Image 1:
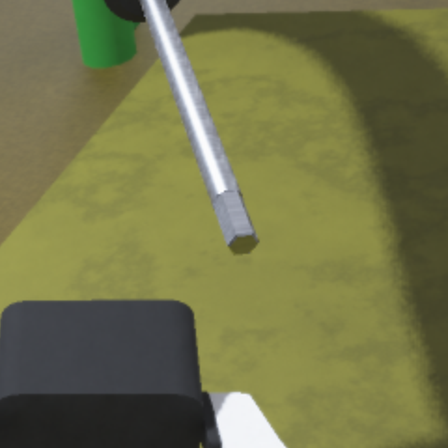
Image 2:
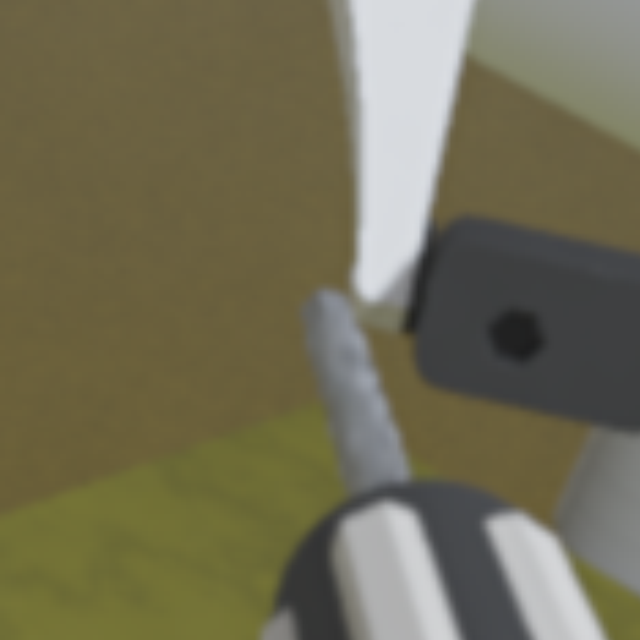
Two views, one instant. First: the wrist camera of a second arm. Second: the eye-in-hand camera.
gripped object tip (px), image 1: [243, 245]
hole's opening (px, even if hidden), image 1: [123, 341]
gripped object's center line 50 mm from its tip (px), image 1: [176, 64]
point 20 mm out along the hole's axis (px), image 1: [120, 243]
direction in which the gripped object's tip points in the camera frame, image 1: [0.09, 0.73, -0.68]
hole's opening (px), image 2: [513, 338]
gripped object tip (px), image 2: [325, 313]
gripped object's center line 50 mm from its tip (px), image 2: [374, 471]
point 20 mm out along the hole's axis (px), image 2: [514, 385]
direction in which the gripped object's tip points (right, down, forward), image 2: [-0.08, -0.40, 0.91]
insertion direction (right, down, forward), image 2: [0.05, -0.37, 0.93]
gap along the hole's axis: 17.2 mm
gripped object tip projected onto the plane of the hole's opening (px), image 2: [337, 277]
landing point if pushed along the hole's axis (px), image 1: [257, 330]
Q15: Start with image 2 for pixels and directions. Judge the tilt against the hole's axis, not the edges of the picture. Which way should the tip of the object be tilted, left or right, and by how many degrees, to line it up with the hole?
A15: Right, 7 degrees
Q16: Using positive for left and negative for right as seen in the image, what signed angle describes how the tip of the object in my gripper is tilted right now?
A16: 7°
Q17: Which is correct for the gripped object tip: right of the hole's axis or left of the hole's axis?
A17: left
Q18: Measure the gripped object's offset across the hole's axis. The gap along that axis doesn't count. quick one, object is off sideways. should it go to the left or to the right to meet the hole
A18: to the right
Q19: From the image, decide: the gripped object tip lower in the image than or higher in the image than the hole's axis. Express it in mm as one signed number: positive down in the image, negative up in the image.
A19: -5.6
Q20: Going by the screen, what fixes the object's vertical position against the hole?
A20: Bring it lower
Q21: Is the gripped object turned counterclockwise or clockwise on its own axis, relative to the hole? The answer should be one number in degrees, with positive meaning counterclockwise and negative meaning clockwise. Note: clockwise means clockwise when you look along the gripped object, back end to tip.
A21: -1
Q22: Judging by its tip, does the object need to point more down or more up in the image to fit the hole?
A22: down
